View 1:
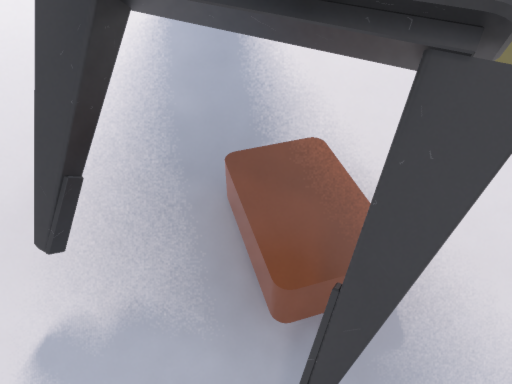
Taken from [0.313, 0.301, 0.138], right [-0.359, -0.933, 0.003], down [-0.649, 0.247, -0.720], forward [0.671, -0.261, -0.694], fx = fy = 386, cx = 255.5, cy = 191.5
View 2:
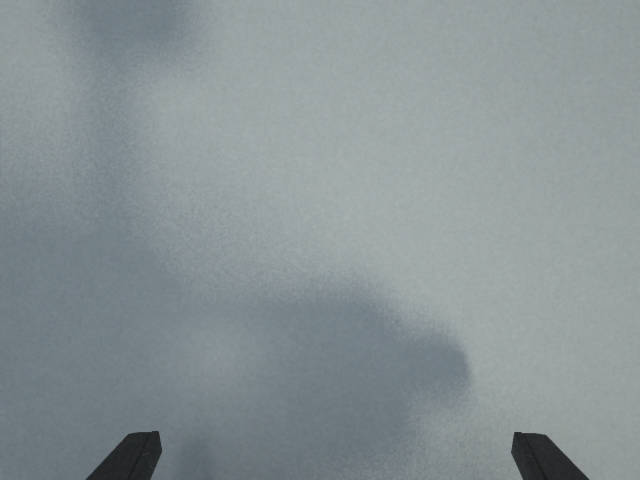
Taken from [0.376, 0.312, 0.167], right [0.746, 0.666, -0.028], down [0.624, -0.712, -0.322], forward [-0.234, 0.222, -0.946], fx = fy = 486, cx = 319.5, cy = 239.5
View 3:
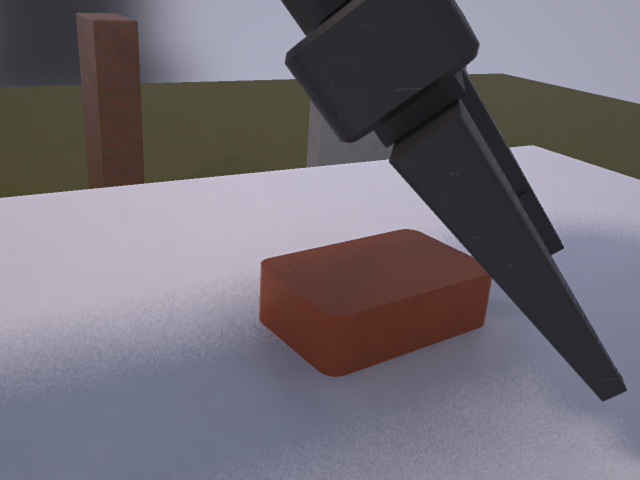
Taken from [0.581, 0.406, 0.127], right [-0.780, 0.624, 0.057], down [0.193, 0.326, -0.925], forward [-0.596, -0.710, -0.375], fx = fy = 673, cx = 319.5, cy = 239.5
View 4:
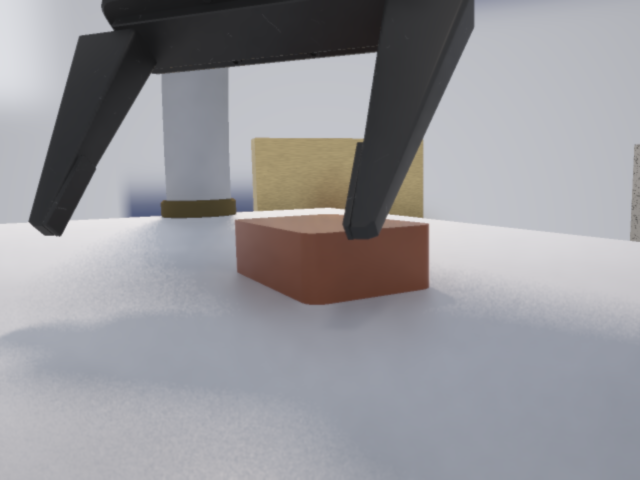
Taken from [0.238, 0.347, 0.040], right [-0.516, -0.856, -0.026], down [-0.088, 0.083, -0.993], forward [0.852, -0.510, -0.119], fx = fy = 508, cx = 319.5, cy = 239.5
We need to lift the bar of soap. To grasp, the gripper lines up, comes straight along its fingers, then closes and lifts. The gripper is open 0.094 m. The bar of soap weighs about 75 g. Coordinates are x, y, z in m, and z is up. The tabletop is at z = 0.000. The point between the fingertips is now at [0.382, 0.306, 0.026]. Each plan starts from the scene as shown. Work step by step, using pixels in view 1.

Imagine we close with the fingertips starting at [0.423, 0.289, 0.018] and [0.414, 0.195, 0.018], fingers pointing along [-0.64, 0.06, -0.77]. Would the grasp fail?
Open fingertips: [188, 222] and [391, 181]
Their height above the table: 0.018 m
Way in: clear.
The fingers overlap it by 0.011 m from their tips.
Width at the pads: 0.050 m
Once gripped, the pads press on it head-on.
Weight: about 75 g
Center of mass: [301, 217]
The pads can hold that.
Answer: No.

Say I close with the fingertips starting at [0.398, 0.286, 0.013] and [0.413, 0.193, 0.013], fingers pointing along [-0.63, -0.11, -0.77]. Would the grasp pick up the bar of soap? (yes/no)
Open fingertips: [213, 274] and [392, 189]
Their height above the table: 0.013 m
Way in: clear.
The fingers overlap it by 0.017 m from their tips.
Width at the pads: 0.055 m
Once gripped, the pads press on it about 15° from head-on.
Weight: about 75 g
Center of mass: [301, 217]
The pads can hold that.
Answer: yes
